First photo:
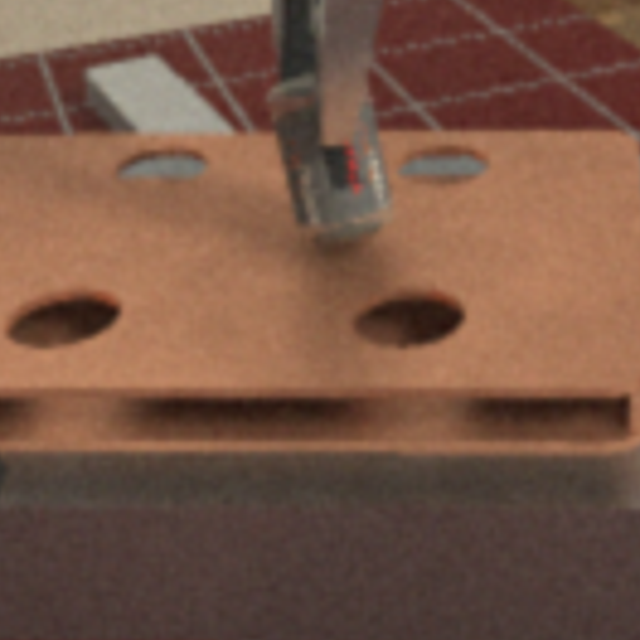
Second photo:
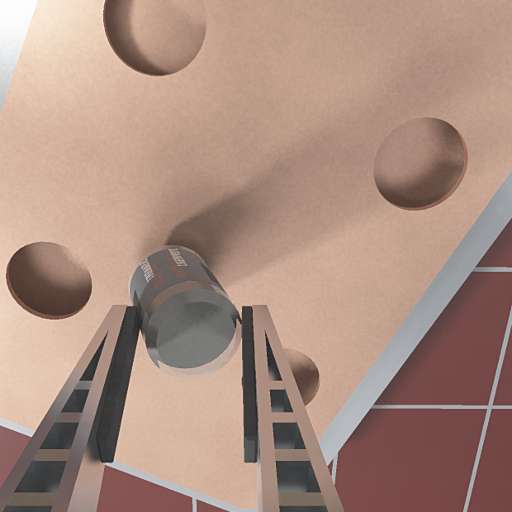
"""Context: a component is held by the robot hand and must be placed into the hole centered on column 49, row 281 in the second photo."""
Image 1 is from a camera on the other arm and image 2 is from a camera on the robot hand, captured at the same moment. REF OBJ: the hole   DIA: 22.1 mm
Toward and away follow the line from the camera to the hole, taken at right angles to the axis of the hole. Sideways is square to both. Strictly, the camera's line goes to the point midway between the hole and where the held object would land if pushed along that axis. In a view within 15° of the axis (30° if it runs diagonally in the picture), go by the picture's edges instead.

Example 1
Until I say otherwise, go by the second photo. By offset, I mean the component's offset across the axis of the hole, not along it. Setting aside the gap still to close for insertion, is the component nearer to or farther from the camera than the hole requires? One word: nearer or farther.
nearer
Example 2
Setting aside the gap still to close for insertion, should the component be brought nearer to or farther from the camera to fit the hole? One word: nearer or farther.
farther
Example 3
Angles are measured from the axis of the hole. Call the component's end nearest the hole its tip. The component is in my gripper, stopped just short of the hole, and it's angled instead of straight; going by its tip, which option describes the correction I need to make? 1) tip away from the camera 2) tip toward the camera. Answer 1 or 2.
2
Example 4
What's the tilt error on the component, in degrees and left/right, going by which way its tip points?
12° left
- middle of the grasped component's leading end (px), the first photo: (348,233)
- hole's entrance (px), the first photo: (408,316)
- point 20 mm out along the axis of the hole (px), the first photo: (401,225)
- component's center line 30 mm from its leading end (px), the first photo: (318,95)
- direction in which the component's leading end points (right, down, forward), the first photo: [0.18, 0.96, 0.20]
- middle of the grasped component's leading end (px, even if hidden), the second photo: (168,281)
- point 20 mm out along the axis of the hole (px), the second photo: (26,317)
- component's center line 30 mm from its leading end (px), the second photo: (193,332)
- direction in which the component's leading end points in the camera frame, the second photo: [-0.26, -0.40, 0.88]
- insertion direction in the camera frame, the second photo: [0.00, -0.46, 0.89]
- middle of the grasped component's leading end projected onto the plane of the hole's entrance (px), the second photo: (170,275)
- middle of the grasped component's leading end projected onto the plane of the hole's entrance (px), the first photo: (350,249)
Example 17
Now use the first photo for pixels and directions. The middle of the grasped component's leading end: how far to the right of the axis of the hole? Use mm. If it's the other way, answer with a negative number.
-11
